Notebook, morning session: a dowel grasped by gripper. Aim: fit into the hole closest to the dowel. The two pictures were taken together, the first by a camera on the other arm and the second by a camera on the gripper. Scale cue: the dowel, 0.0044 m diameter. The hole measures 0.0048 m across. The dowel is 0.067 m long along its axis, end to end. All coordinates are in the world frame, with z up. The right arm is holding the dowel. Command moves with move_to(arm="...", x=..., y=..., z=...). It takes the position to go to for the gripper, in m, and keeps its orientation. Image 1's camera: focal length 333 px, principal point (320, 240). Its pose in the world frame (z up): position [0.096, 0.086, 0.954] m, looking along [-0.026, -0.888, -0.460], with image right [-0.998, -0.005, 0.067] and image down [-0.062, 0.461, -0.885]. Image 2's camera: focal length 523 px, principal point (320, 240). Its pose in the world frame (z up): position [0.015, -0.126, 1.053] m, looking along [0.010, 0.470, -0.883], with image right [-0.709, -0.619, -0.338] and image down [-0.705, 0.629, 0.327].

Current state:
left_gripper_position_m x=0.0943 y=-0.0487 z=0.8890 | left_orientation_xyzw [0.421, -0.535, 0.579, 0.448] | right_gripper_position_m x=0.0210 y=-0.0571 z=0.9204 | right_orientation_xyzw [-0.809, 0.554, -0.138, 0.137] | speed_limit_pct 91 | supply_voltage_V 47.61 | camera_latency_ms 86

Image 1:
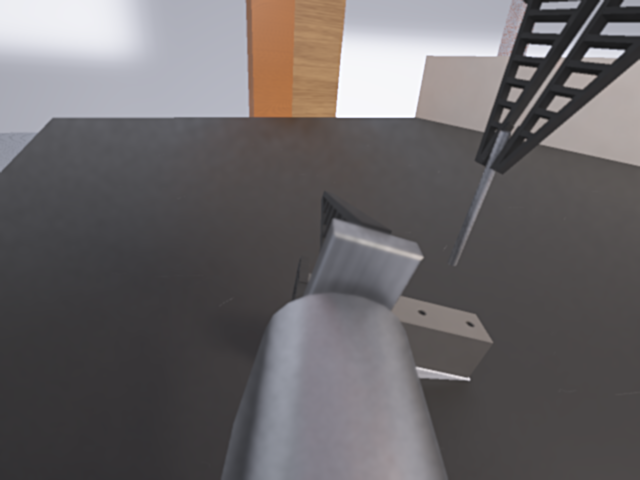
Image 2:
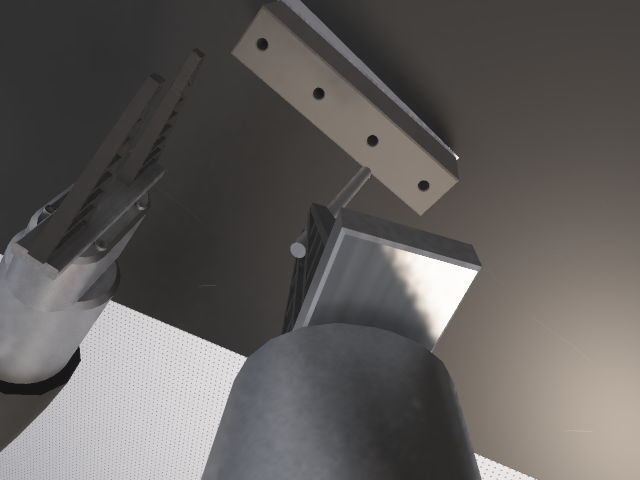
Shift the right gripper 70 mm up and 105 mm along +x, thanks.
move_to(arm="right", x=0.1260, y=-0.0571, z=0.9904)
